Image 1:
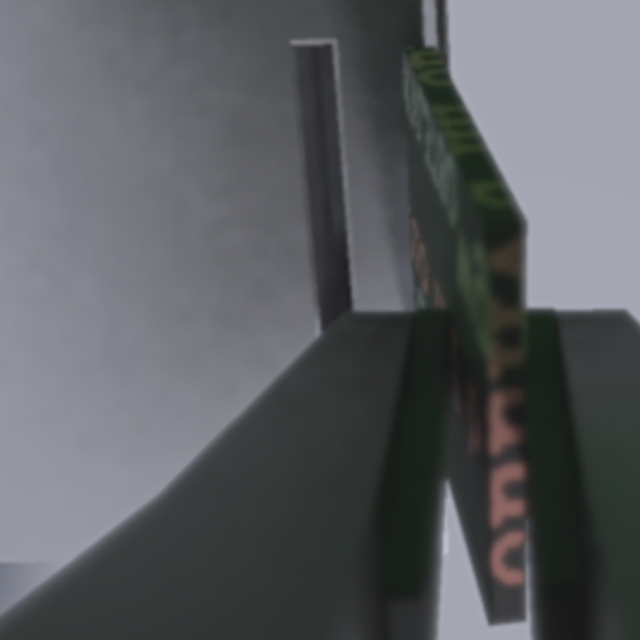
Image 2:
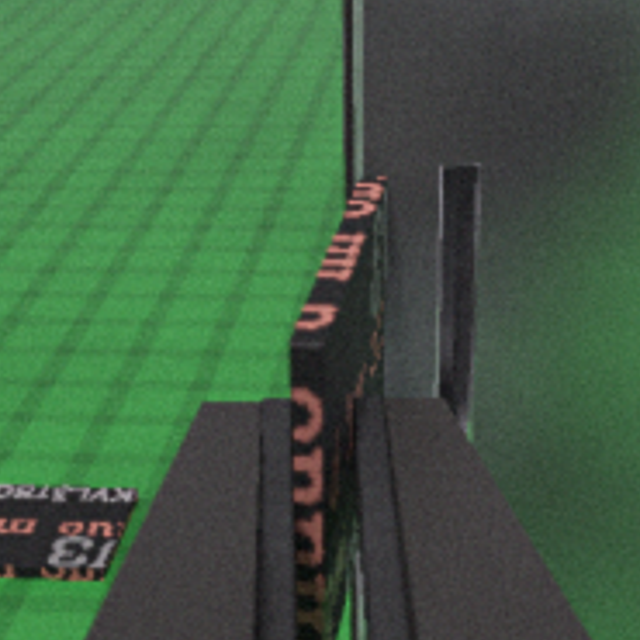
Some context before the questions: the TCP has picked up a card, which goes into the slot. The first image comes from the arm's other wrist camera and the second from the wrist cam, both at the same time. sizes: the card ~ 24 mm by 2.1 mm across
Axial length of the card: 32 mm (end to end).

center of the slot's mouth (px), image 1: (327, 217)
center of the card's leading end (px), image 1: (424, 215)
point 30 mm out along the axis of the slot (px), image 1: (273, 431)
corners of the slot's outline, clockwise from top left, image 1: (293, 45), (332, 44), (357, 369), (323, 370)
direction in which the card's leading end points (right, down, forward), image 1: [-0.19, -0.49, 0.85]
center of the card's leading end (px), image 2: (372, 324)
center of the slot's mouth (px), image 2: (456, 318)
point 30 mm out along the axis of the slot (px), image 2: (503, 499)
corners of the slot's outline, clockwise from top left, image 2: (444, 168), (477, 167), (467, 452), (437, 453)
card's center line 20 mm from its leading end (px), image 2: (336, 436)
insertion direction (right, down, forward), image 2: [-0.01, -0.53, 0.85]
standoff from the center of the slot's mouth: 0.3 mm
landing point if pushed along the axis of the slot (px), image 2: (371, 322)
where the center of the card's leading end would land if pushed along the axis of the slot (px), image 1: (424, 213)
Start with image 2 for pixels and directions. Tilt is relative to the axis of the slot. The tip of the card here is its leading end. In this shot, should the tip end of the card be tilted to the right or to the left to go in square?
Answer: It should be tilted to the left.
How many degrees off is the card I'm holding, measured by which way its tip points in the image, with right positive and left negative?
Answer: 10°
